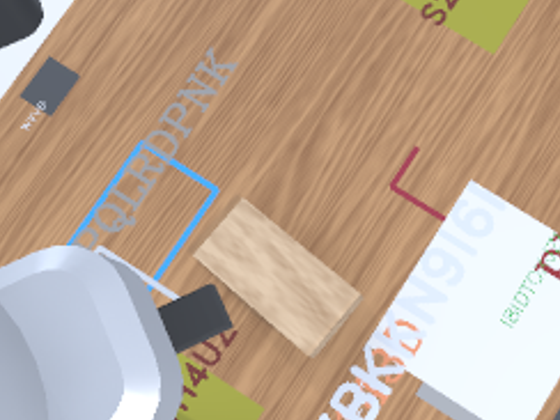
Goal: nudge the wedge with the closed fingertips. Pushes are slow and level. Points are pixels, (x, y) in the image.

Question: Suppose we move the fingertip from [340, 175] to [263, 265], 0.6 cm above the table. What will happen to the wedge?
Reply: It slides, and turns counterclockwise by about 35° (seen from above).
